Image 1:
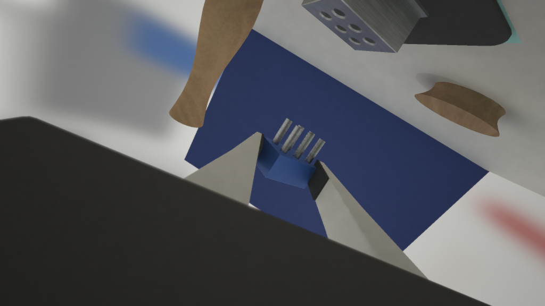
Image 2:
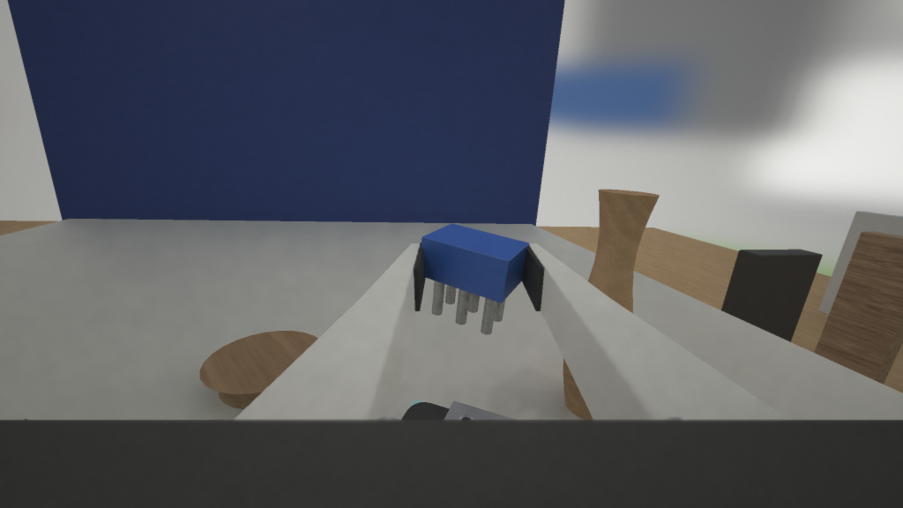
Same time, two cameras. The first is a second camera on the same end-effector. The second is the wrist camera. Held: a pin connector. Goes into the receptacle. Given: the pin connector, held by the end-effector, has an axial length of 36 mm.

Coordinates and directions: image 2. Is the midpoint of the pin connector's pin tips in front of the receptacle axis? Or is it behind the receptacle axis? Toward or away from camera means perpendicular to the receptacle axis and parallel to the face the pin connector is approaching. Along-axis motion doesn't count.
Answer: Behind

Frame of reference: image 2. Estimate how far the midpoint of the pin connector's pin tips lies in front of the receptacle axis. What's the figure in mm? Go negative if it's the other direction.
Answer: -10

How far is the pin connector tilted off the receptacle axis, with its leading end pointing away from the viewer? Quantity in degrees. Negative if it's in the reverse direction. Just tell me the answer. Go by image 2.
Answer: +1

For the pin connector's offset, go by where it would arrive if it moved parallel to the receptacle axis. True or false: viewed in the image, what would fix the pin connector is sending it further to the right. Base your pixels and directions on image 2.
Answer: True

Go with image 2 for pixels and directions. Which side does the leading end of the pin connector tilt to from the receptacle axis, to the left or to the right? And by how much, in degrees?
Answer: Left, 4 degrees

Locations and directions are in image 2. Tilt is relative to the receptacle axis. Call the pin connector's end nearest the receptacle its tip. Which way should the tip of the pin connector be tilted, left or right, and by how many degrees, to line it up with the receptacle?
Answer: Right, 4 degrees

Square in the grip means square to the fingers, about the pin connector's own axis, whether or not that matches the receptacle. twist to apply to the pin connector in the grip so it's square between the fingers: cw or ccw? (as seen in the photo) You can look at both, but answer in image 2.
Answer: ccw

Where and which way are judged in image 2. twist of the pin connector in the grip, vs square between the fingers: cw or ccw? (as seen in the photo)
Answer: cw

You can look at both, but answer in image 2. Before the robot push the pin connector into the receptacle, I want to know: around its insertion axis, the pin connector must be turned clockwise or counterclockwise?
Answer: Counterclockwise

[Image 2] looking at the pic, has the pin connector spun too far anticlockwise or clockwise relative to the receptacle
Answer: clockwise
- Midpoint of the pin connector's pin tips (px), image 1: (306, 130)
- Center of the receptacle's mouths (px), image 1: (347, 28)
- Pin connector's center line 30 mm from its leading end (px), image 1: (282, 166)
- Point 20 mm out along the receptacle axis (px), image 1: (327, 64)
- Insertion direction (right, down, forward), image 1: [0.47, -0.84, -0.28]
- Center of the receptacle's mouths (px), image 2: (486, 438)
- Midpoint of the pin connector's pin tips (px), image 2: (466, 315)
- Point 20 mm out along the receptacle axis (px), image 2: (489, 404)
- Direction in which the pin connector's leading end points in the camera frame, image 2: [-0.10, 0.92, 0.37]
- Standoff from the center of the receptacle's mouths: 59 mm
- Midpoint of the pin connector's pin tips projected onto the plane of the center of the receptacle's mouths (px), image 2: (461, 418)
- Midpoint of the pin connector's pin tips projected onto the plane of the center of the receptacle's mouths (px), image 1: (357, 44)

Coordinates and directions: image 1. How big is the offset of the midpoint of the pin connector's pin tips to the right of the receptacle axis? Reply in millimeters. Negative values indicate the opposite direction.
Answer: +9

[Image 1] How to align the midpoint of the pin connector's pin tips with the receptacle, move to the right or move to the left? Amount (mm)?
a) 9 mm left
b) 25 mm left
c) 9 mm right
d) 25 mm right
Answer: a
